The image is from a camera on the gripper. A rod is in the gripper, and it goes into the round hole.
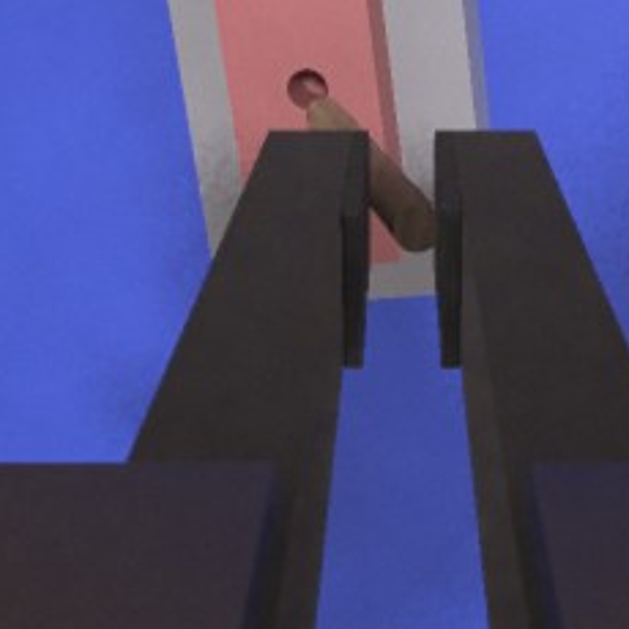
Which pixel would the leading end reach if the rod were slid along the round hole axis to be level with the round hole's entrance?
(330, 105)
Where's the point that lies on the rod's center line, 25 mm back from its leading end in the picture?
(351, 146)
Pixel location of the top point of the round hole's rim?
(307, 68)
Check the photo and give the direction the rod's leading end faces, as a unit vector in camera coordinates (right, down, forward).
[-0.25, -0.23, 0.94]
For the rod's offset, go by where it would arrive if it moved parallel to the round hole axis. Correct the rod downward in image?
No
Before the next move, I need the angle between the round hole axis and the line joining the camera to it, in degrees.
16°
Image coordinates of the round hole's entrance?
(307, 89)
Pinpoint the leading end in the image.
(323, 114)
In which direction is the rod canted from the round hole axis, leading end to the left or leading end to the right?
left
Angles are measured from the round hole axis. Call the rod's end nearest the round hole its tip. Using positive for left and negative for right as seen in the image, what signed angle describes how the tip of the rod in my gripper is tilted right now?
20°
